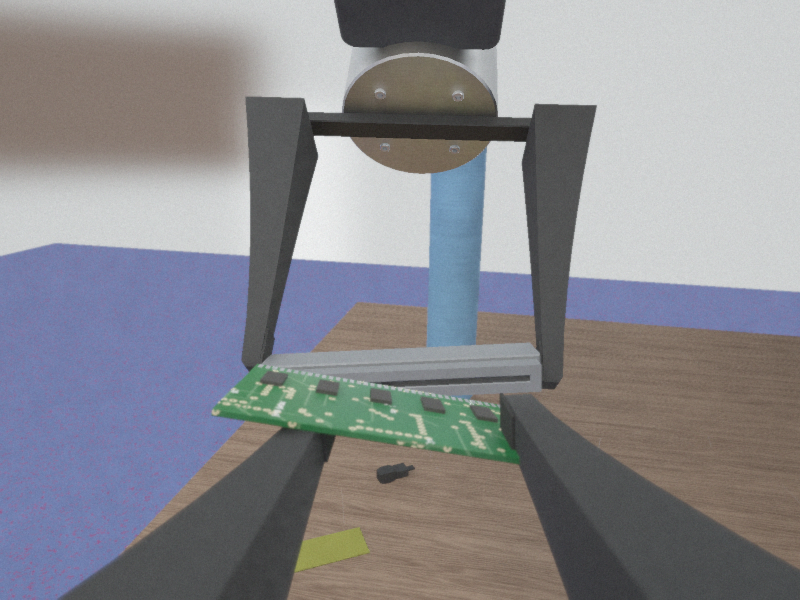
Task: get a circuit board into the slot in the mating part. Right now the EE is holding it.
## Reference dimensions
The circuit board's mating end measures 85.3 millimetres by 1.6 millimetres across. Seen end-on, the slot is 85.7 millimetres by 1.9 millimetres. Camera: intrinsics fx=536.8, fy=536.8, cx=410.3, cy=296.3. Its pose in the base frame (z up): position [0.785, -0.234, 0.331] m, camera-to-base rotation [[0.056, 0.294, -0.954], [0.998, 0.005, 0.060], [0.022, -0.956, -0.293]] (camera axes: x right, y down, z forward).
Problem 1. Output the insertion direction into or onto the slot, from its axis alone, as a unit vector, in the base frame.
[-0.99, 0.05, -0.14]
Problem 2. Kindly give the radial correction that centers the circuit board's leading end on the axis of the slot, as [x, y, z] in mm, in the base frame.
[0.5, -1.2, -4.1]
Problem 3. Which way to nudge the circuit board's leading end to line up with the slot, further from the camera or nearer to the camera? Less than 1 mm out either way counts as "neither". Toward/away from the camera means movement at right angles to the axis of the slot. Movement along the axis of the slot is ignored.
Further
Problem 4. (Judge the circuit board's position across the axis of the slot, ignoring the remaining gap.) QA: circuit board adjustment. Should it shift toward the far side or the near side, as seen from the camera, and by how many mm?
Far side, 4 mm
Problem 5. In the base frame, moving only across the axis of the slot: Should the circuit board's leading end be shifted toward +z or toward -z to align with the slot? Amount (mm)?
4 mm -z
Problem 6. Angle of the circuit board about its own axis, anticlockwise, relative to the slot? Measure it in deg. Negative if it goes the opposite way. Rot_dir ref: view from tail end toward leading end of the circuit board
-14
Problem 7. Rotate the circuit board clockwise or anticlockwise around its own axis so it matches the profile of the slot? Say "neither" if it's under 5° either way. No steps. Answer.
Anticlockwise
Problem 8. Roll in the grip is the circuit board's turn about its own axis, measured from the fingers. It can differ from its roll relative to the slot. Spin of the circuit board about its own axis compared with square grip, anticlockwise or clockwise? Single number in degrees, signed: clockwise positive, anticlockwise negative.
13
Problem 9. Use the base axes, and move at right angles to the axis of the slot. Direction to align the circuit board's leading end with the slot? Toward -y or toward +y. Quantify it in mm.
1 mm -y
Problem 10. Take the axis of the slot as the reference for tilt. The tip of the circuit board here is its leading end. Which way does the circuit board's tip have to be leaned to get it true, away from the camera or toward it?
Toward
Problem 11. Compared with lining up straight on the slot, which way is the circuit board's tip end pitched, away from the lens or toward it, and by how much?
Away from the lens, 5°
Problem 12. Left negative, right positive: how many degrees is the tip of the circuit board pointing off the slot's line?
-4°
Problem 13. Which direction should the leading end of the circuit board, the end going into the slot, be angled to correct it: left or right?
right
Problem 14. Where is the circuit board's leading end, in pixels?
(403, 390)
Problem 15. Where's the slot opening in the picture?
(399, 384)
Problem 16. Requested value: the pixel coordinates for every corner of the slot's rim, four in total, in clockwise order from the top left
(274, 387), (524, 376), (524, 381), (275, 392)
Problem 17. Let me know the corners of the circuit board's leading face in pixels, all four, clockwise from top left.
(264, 364), (536, 410), (535, 415), (263, 370)
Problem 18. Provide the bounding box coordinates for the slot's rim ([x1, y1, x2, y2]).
[274, 376, 524, 392]
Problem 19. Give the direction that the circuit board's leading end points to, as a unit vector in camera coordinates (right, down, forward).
[-0.08, -0.08, 0.99]
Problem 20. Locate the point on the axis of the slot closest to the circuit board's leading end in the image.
(399, 404)
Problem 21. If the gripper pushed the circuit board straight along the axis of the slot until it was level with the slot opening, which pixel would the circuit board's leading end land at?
(403, 372)
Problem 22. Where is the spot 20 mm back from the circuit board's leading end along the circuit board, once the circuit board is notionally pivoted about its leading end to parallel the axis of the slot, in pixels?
(402, 416)
